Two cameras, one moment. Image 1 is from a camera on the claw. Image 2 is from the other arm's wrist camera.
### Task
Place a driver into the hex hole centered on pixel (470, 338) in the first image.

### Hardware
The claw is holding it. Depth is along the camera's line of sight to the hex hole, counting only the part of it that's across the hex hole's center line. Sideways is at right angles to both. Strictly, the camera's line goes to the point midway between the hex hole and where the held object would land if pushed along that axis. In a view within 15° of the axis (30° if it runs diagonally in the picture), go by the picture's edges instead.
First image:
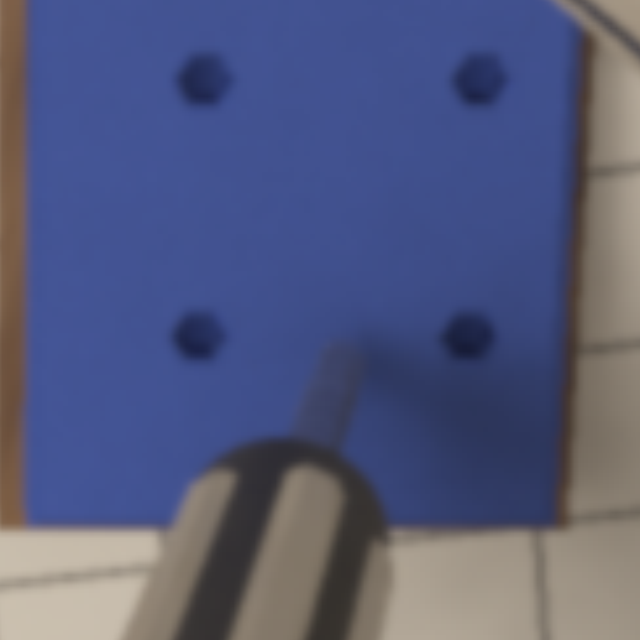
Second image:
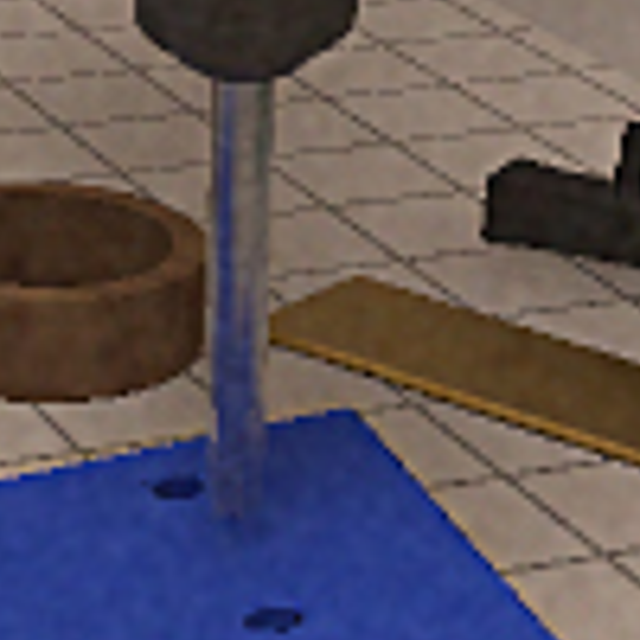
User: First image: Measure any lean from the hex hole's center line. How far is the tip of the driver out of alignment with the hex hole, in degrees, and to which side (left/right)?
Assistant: 11 degrees, right
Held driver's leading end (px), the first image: (341, 361)
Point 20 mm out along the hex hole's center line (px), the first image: (514, 411)
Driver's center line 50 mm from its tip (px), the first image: (270, 579)
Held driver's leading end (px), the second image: (234, 503)
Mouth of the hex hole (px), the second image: (178, 483)
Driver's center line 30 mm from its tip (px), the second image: (241, 158)
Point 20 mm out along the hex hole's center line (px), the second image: (159, 244)
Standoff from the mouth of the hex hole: 3.4 mm
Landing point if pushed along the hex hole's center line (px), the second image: (236, 543)
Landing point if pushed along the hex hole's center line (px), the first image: (336, 349)

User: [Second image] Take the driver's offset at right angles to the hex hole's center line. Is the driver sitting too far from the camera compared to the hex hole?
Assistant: No
